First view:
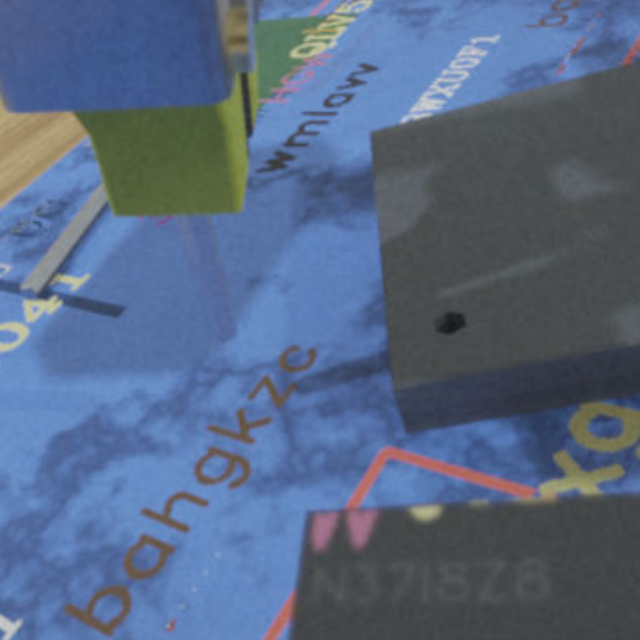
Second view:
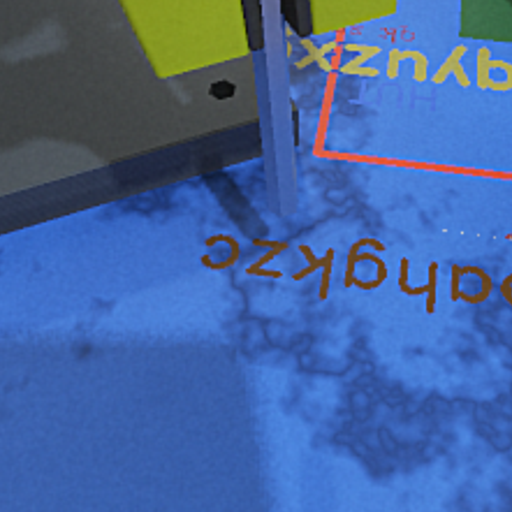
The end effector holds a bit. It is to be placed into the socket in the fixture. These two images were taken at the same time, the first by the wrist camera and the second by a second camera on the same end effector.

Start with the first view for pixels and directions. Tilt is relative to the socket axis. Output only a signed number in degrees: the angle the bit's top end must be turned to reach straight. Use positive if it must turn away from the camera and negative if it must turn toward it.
2
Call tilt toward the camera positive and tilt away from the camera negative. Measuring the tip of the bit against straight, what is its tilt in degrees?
-2°
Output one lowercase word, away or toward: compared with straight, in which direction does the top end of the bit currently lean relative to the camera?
toward
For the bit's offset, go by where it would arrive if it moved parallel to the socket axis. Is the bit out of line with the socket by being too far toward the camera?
No
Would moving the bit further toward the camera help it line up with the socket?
Yes
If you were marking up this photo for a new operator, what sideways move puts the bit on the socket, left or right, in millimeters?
Right, 28.0 mm
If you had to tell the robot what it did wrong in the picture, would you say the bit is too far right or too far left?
I'd say it's too far left.
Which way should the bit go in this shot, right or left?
It should go right.
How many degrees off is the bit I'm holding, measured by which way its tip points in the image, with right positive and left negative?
-8°
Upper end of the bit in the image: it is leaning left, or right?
right
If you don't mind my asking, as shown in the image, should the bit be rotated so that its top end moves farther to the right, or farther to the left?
Its top end should move 8° farther to the left.
